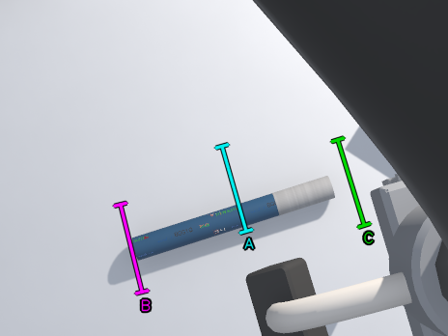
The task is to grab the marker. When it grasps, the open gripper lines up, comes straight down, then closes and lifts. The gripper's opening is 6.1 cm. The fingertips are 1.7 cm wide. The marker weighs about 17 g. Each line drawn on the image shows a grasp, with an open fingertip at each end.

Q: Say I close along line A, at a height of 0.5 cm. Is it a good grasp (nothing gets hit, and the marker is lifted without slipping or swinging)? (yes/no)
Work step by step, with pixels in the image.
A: Open fingertips: (222, 146) and (246, 231)
Way in: clear.
The fingers overlap it by 1.1 cm from their tips.
Width at the pads: 1.6 cm
Once gripped, the pads press on it head-on.
Weight: about 17 g
Center of mass: (234, 217), 0.5 cm horizontally from the middle of where it's gripped
The pads can hold that.
Answer: yes
